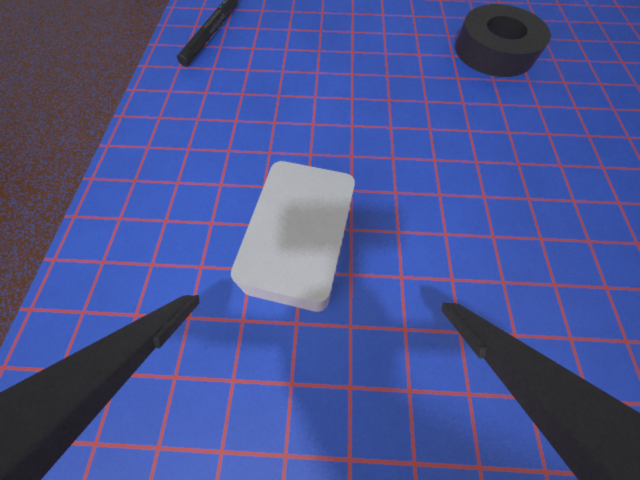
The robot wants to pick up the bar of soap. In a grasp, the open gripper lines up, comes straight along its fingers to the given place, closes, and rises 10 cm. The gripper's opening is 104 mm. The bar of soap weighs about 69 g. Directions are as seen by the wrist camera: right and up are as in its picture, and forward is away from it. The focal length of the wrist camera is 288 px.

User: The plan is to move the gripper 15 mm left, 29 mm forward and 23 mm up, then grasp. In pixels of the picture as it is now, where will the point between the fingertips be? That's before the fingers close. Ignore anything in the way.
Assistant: (292, 247)

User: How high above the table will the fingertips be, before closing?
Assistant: 17 mm

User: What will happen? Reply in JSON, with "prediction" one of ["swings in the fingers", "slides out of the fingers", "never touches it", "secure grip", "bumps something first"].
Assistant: {"prediction": "secure grip"}
